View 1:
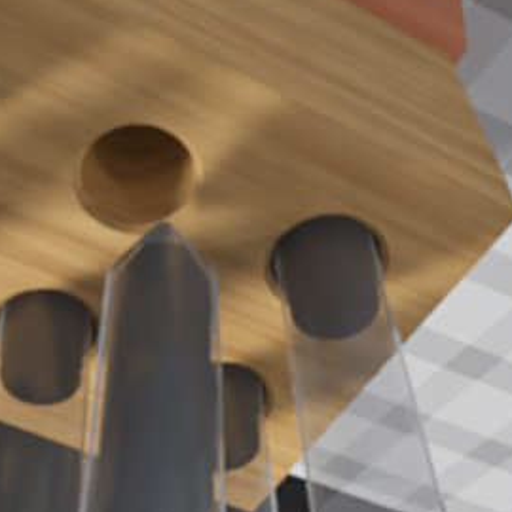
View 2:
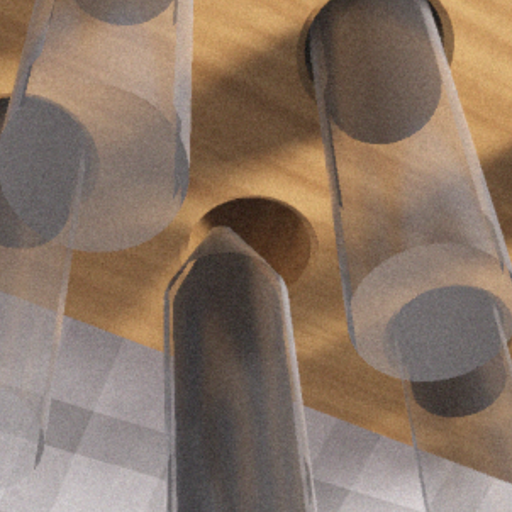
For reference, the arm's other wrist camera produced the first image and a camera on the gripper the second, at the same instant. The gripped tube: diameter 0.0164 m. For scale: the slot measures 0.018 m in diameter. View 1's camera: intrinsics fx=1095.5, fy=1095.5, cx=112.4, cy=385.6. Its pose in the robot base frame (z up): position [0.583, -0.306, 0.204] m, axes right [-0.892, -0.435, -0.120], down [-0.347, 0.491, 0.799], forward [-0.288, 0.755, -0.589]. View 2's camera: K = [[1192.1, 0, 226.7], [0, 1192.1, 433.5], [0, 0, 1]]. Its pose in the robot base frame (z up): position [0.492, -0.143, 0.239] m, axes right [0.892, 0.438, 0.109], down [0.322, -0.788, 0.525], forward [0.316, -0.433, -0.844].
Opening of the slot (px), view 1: [138, 180]
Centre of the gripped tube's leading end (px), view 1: [164, 232]
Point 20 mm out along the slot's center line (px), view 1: [137, 255]
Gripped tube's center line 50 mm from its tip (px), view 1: [155, 462]
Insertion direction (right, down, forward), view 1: [0.02, -0.67, 0.74]
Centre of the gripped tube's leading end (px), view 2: [221, 238]
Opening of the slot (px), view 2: [249, 254]
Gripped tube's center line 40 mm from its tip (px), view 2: [235, 440]
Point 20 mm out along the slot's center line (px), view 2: [253, 340]
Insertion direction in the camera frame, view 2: [-0.01, -0.68, 0.73]
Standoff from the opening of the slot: 5.0 mm
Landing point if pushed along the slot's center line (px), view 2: [220, 218]
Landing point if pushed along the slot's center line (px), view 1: [164, 214]
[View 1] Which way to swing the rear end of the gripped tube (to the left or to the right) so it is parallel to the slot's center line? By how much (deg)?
Right, 2°
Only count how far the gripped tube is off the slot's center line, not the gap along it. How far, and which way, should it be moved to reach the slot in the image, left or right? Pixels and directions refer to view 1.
4.0 mm left
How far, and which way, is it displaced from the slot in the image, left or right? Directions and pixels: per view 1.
4.0 mm right
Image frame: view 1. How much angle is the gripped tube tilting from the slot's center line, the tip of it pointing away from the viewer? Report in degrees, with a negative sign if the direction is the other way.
+1
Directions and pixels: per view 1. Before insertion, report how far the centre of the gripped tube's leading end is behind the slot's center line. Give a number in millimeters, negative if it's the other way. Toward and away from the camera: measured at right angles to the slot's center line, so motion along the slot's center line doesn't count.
+6.3
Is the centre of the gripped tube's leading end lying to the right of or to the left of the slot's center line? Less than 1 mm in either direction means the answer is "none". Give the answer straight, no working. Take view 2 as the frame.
Left
